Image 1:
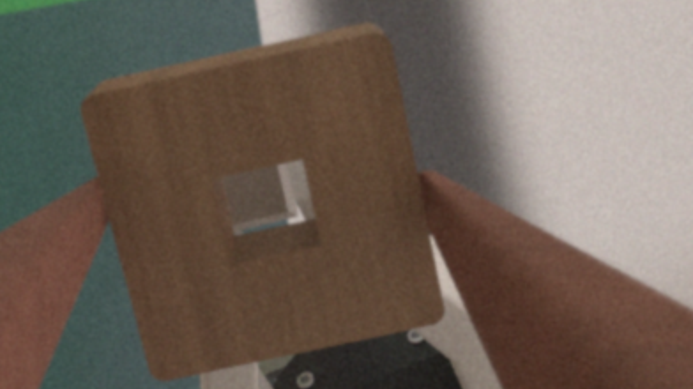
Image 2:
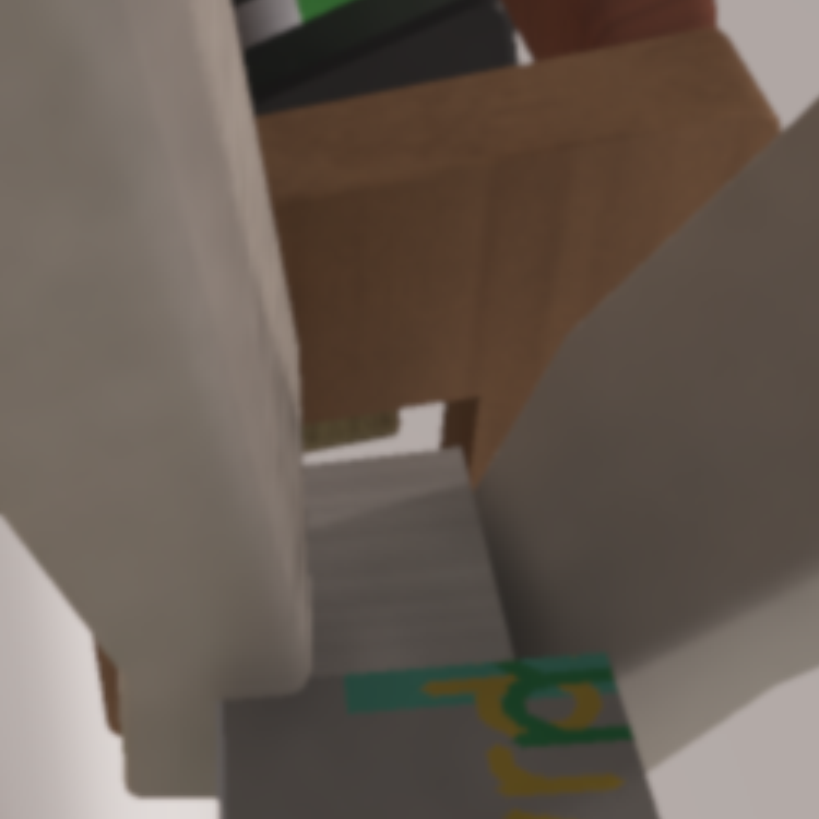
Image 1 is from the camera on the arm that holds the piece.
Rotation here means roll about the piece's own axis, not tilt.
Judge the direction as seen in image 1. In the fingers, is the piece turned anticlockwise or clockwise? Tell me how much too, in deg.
Anticlockwise, 11.6 degrees
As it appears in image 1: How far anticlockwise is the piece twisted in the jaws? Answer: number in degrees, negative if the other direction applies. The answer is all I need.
11.6
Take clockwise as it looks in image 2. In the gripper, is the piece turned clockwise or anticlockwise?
Clockwise
